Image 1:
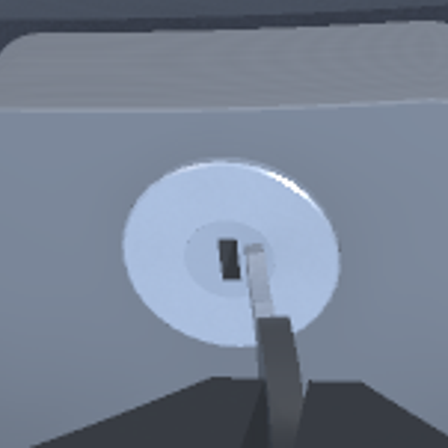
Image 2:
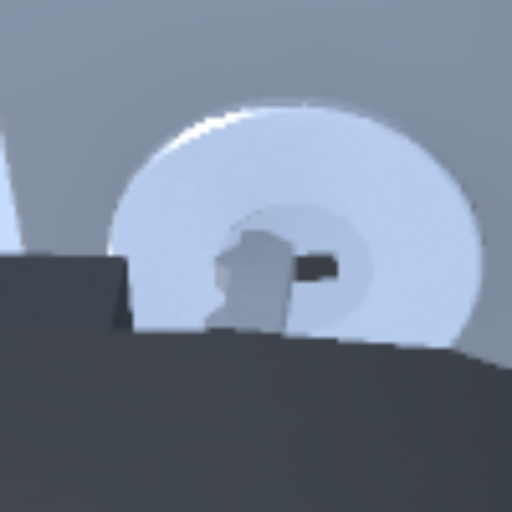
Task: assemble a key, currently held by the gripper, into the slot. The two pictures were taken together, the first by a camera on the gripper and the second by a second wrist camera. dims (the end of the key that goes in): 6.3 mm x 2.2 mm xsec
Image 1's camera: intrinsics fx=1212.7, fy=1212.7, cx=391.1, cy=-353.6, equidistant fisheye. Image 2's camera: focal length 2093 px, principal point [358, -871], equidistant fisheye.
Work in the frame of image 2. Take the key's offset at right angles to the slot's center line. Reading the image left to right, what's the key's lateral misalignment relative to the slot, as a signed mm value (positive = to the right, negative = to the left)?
-3.1 mm
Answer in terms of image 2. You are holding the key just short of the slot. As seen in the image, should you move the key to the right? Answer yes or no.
Yes
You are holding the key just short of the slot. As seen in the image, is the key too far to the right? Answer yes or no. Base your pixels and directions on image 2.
No
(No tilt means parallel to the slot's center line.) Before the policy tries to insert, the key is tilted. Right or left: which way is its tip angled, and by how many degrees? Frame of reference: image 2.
Right, 2 degrees
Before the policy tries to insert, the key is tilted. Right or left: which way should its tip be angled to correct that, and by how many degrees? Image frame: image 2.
Left, 2 degrees
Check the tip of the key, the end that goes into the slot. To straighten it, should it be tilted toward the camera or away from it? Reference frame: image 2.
Toward the camera
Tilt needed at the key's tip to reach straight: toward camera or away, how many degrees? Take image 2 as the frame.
Toward, 10°
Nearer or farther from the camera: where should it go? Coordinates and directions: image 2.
farther
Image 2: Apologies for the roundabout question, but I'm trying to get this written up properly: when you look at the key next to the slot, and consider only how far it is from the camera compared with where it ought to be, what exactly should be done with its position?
Move it farther from the camera
